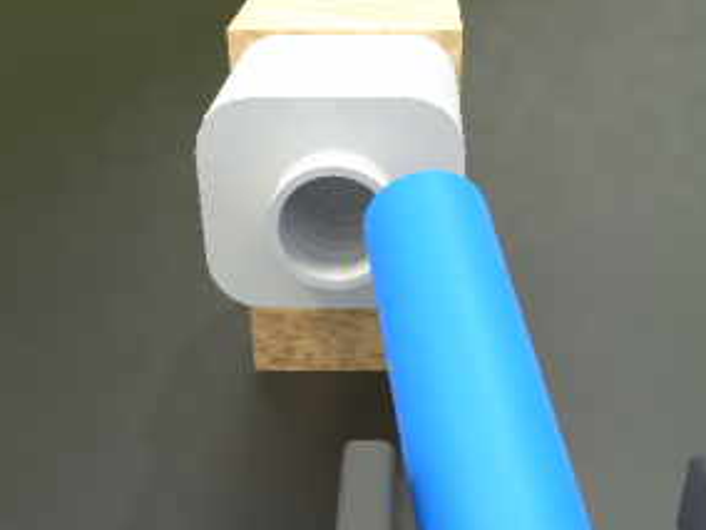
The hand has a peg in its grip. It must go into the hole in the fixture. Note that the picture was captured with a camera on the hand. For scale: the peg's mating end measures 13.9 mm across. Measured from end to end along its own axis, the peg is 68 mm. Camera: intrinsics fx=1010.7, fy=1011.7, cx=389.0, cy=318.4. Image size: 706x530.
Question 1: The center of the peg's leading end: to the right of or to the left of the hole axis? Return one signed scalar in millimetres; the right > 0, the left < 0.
+10.3
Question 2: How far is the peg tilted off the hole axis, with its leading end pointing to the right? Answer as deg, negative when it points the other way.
-10
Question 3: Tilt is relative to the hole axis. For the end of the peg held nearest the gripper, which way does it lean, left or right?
right
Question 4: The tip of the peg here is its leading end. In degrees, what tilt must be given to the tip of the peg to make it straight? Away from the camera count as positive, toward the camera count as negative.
+15°
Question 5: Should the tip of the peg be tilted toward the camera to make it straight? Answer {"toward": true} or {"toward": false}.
{"toward": false}
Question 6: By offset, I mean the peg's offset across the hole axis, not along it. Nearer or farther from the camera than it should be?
nearer
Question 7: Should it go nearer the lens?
No
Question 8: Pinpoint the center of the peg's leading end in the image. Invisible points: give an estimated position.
[422, 210]
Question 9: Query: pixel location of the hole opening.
[334, 229]
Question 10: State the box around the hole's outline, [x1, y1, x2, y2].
[277, 176, 390, 280]
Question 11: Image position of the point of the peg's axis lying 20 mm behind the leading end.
[453, 335]
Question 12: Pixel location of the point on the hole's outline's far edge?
[331, 280]
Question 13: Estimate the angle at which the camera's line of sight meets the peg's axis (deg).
39
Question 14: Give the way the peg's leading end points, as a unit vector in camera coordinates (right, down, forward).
[-0.13, -0.69, 0.71]
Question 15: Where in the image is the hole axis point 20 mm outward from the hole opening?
[321, 302]
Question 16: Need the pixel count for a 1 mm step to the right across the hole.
7.8
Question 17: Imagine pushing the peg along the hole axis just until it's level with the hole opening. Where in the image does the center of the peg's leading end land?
[421, 170]
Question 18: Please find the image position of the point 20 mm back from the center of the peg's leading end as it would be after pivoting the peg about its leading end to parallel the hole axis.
[423, 292]
